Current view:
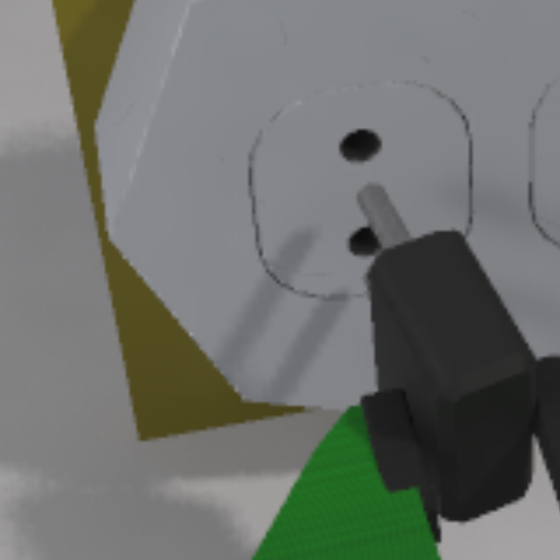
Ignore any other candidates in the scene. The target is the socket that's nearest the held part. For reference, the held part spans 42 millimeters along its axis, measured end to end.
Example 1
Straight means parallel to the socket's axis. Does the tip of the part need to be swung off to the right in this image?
Yes.
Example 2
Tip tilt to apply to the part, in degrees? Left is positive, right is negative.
-10.5°
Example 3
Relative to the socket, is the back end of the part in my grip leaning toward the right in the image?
Yes
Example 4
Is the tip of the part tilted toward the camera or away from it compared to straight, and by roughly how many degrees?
Toward the camera, 10.1°
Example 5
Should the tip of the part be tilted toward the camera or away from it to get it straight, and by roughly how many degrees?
Away from the camera, 10.1°
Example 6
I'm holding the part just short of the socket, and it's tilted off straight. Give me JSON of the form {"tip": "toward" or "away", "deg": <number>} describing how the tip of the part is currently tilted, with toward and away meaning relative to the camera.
{"tip": "toward", "deg": 10.1}
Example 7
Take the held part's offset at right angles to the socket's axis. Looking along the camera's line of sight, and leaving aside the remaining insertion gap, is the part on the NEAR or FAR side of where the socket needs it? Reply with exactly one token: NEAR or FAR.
FAR
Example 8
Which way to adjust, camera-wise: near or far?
Near.
